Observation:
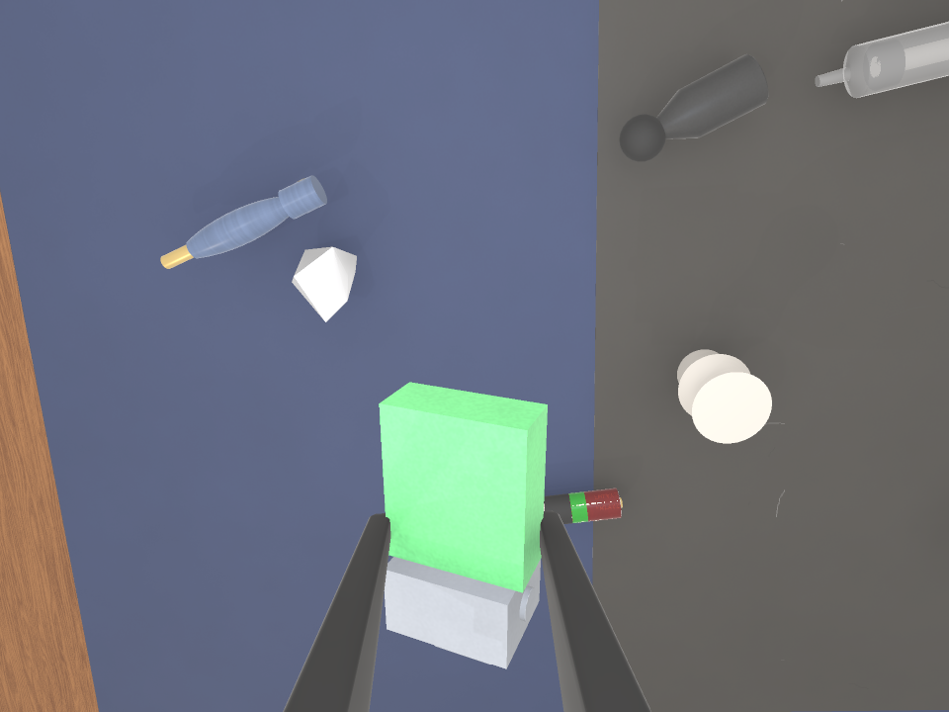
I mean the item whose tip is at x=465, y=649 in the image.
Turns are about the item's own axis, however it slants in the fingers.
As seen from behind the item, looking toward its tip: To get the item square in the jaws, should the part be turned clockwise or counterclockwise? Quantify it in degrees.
Counterclockwise, 24.4°
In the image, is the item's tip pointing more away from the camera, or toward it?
Away
